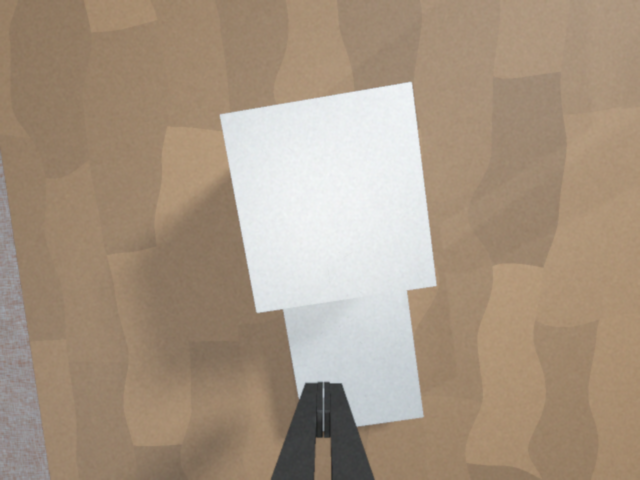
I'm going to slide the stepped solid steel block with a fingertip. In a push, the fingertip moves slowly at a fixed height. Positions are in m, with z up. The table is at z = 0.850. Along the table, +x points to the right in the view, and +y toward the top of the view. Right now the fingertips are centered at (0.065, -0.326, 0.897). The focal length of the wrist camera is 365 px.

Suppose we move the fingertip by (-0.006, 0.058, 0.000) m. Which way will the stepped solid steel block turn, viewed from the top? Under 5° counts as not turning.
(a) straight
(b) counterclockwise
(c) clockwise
c

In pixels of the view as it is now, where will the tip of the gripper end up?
(306, 231)

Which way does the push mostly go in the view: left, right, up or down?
up

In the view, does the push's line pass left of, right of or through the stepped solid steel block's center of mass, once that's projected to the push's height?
Left of it

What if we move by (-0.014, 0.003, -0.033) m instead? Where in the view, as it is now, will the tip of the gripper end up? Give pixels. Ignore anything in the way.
(292, 346)

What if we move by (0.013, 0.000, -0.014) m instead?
(357, 373)
